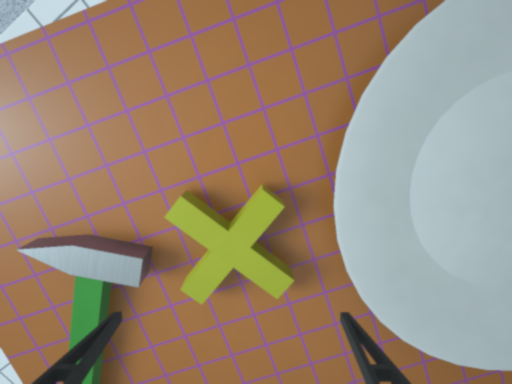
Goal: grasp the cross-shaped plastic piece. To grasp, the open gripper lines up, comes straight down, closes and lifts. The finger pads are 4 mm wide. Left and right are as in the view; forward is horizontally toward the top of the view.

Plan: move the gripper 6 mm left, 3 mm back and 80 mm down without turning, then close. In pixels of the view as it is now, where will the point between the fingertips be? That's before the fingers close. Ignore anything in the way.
(231, 246)

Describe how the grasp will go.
It's held firmly, and lifts cleanly.

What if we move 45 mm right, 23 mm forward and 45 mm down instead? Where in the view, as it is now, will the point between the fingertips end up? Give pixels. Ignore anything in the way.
(319, 226)

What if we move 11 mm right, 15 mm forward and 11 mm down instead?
(256, 270)

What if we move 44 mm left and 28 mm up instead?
(90, 369)

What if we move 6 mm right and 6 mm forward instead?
(246, 303)

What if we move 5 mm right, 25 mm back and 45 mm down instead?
(247, 305)

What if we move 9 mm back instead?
(231, 334)
